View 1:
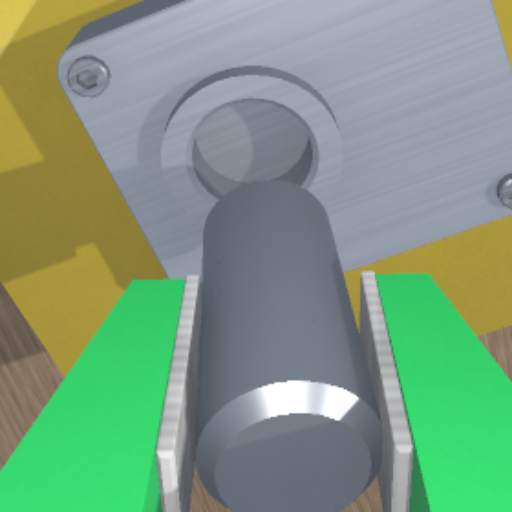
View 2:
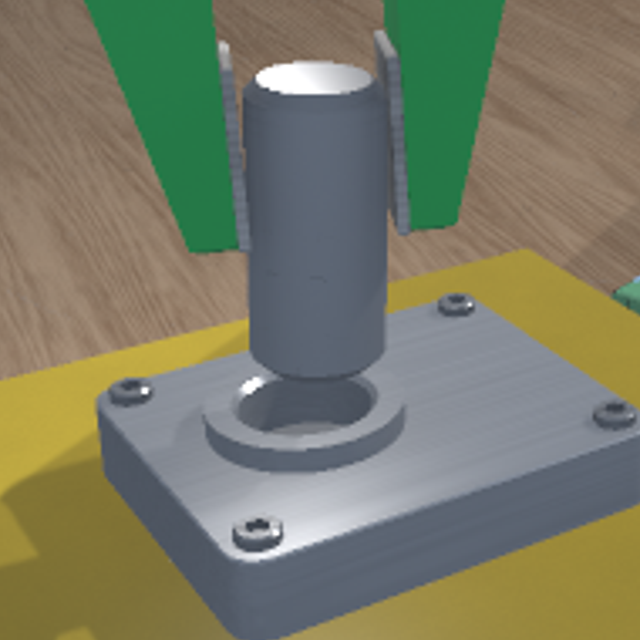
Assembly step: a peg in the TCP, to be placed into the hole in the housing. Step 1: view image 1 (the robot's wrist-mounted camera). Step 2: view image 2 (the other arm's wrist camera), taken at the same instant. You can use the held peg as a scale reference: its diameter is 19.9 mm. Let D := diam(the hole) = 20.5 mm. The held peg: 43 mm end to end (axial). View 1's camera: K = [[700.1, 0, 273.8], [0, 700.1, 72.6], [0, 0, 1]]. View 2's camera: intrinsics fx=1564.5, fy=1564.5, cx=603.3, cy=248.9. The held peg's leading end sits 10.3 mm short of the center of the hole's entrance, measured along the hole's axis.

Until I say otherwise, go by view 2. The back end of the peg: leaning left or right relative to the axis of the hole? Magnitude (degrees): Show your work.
Leading end at (318, 358)
30 mm back along its center line: (316, 168)
If it were straight, that would be at (307, 168)
The difference has a component of 8.4 px right
At about 7.18 px/mm, that's 8.4 / 7.18 = 1.2 mm
Its back end leans asin(1.2 / 30) = 2° that way, so its leading end points left
=> 2° right
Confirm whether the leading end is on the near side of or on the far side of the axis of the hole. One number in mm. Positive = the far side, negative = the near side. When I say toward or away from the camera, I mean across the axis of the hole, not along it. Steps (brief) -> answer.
View 2: leading end at (318, 358), hole at (305, 399)
View 1: leading end at (266, 228), hole at (252, 159)
Let g be the gap along the axis, d the offset away from view 2's camera, and s the offset to the right in view 2
s ≈ 2.4 mm
In view 2 it looks 5.9 mm out along the axis: 0.88 g + 0.47 d = 5.9
In view 1 it looks 10.9 mm out along the axis: 0.48 g - 0.88 d + 0.04 s = 10.9
Solving: g = 10.3 mm, d = -6.7 mm
=> -6.7
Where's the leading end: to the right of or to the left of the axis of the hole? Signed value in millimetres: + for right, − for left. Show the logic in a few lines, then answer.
Leading end at (318, 358), hole at (305, 399)
Gap along the axis ≈ 10.3 mm
Pushed straight in, it lands at (322, 419)
Its miss has a component of 15.8 px right
Scale that way ≈ 6.64 px/mm
Offset = 15.8 / 6.64 = 2.4 mm
=> 2.4
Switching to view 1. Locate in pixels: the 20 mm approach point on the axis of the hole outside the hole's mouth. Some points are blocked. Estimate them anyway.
(253, 227)
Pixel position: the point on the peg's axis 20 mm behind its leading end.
(276, 314)
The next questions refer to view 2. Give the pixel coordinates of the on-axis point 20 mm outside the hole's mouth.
(297, 281)
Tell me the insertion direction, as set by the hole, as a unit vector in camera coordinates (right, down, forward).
[-0.02, 0.92, 0.39]
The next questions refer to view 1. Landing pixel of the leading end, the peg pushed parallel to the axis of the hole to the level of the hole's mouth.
(265, 194)
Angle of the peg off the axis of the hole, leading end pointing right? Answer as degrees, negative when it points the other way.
-2
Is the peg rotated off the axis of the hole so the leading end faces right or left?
left
